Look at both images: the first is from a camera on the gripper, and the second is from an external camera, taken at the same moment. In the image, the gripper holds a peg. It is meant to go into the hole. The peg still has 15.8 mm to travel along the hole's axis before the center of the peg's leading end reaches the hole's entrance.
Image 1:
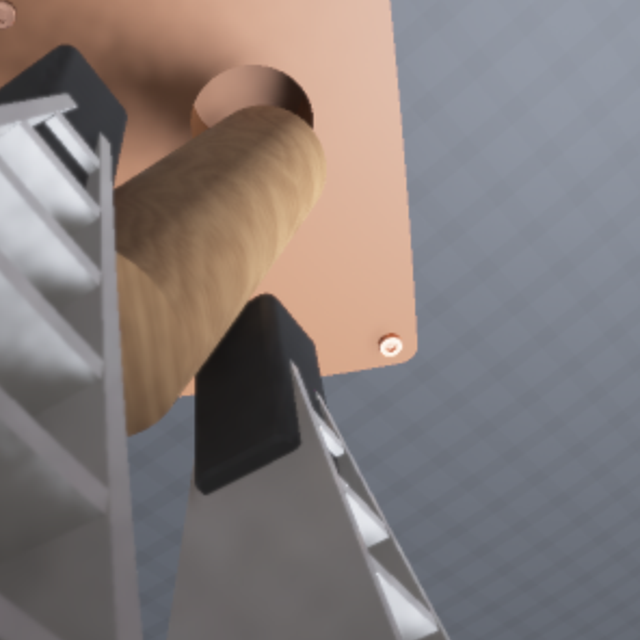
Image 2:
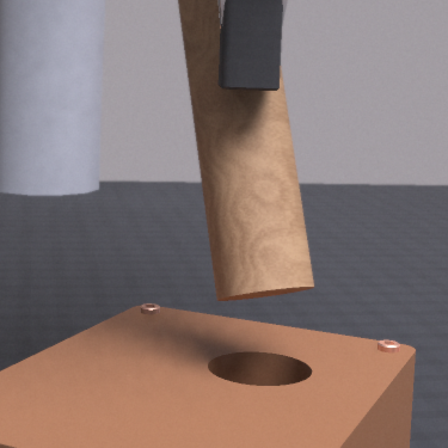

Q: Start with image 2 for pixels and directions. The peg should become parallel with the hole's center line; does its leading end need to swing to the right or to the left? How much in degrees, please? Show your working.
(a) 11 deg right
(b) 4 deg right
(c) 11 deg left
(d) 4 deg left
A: Leading end at [265, 293]
30 mm back along its center line: [245, 148]
If it were straight, that would be at [272, 144]
The difference has a component of 27.6 px to the left
At about 4.99 px/mm, that's 27.6 / 4.99 = 5.5 mm
Its back end leans asin(5.5 / 30) = 11° that way, so its leading end points to the right
Answer: c
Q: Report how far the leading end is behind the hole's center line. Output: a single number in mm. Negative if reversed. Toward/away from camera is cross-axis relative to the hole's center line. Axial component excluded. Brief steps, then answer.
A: Image 2: leading end at [265, 293], hole at [259, 368]
Image 1: leading end at [264, 166], hole at [252, 123]
Let g be the gap along the axis, d the offset away from image 2's camera, and s the offset to the right in image 2
s ≈ 0.5 mm
In image 2 it looks 14.5 mm out along the axis: 0.95 g + 0.31 d = 14.5
In image 1 it looks 7.0 mm out along the axis: 0.38 g - 0.87 d - 0.32 s = 7.0
Solving: g = 15.7 mm, d = -1.4 mm
Answer: -1.4
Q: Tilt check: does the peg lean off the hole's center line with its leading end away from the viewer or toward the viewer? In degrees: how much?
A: Toward, 18 deg
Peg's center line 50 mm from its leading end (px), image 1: [149, 277]
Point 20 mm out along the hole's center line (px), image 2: [264, 271]
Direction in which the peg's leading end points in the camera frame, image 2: [0.13, 0.97, -0.20]
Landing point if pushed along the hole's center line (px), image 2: [262, 370]
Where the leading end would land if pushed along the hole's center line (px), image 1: [258, 128]
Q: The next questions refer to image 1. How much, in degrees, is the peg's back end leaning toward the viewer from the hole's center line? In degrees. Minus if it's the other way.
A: 13
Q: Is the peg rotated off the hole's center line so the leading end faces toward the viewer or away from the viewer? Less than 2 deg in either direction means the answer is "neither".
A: Away
